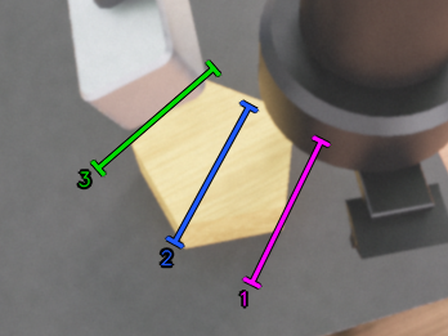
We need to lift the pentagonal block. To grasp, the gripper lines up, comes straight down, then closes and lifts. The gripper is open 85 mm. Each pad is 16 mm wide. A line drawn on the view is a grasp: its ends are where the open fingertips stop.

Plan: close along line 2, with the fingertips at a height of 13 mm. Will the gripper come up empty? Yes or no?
No
